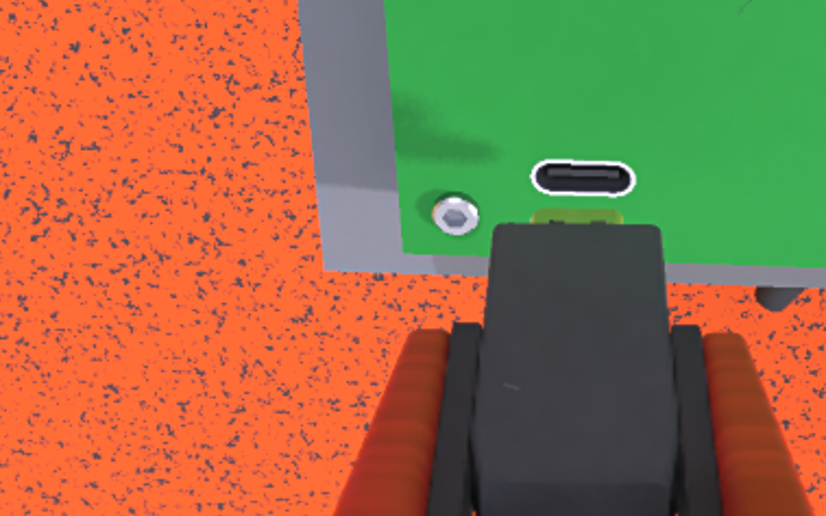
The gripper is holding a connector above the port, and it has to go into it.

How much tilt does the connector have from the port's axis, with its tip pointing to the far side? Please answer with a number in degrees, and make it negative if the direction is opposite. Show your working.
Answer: If it were straight, the connector would be seen about 38° from end-on
It's seen about 25° from end-on
Its back end leans 38 - 25 = 13° to the near side, so its tip points to the far side
=> 13
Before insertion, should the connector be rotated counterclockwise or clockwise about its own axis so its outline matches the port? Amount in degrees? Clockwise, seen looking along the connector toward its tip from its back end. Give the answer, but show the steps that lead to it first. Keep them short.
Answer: Across its tip, its midline runs from x=531, y=219 to x=623, y=220
Matched to the port, that would run from x=531, y=220 to x=623, y=220
So it's rolled about 1° clockwise
=> 1° counterclockwise
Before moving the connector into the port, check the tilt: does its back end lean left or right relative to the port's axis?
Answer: Right
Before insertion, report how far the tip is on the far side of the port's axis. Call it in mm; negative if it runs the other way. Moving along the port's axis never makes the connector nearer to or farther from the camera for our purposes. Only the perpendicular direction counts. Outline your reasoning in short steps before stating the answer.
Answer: Tip at x=577, y=220, port at x=583, y=178
Gap along the axis ≈ 8.1 mm
Pushed straight in, it lands at x=583, y=166
Its miss has a component of 11.9 px to the near side
Scale that way ≈ 8.69 px/mm
Offset = 11.9 / 8.69 = 1.4 mm
=> -1.4
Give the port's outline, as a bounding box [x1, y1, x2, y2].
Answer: [535, 163, 630, 192]
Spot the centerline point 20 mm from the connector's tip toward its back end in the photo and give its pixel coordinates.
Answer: x=576, y=329
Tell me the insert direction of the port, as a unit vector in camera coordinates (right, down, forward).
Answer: [0.08, -0.46, 0.88]
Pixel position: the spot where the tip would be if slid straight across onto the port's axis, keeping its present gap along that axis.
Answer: x=577, y=232
